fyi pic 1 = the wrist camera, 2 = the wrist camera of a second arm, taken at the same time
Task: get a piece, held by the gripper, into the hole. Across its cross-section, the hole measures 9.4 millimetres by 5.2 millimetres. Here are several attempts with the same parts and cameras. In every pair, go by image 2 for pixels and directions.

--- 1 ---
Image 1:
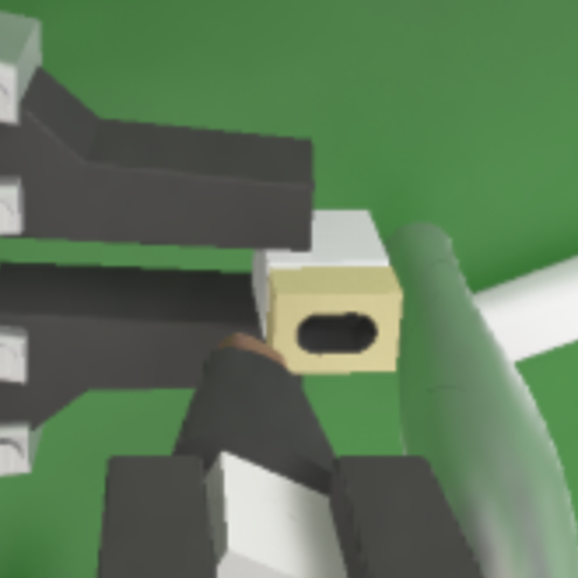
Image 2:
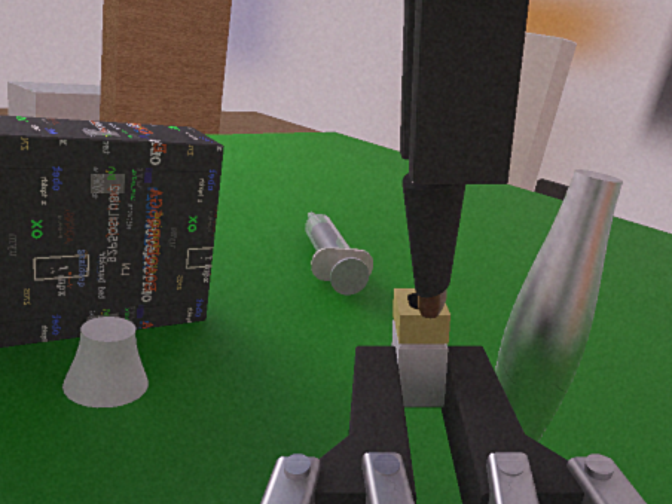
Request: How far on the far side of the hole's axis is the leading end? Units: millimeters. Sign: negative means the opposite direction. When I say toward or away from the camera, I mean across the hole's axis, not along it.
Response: -10.1

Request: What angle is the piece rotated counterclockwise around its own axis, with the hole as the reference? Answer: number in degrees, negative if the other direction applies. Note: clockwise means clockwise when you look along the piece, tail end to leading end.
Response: -26

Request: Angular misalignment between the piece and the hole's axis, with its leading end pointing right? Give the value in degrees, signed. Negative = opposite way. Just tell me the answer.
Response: +2

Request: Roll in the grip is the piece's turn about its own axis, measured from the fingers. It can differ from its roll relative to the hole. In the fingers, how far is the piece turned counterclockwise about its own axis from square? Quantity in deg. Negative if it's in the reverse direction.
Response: -25
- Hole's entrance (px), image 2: (420, 301)

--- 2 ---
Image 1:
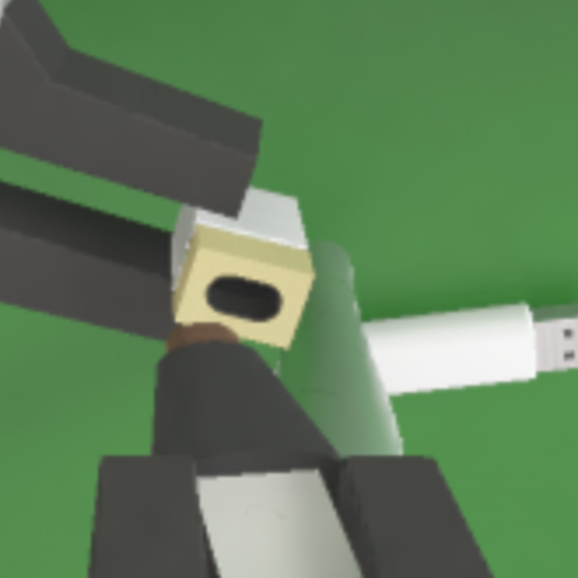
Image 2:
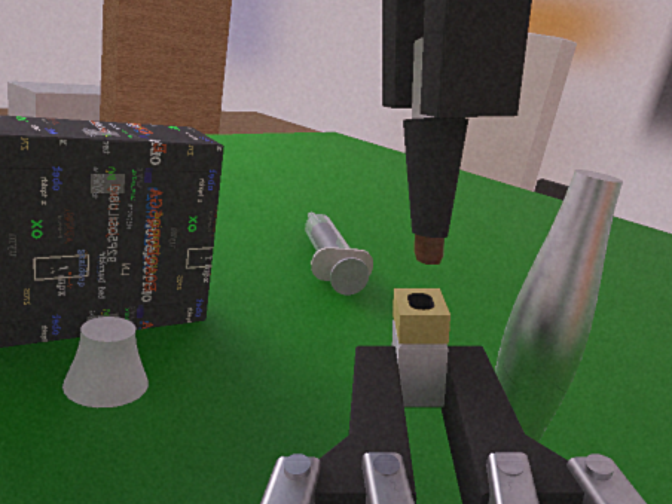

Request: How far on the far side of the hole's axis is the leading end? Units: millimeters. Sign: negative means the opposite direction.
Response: -6.1

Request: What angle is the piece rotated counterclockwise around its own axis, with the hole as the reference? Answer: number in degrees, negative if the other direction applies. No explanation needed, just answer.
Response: +14

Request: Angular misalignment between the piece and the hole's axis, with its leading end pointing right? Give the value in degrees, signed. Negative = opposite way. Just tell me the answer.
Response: +1

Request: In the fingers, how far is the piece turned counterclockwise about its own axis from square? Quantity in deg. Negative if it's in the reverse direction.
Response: 0
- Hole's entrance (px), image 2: (420, 301)
